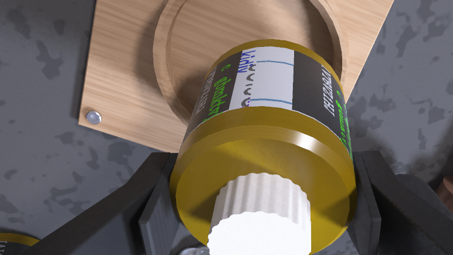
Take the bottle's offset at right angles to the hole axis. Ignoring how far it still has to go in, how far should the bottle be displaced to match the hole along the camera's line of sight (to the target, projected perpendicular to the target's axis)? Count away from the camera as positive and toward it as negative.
-8.9 mm
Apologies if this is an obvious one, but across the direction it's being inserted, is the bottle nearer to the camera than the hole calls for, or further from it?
further
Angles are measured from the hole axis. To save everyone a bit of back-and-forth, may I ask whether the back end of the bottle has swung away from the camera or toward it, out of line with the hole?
Away
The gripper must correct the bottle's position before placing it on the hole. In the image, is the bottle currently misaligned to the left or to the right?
To the right
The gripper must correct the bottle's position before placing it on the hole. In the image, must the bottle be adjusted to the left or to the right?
To the left
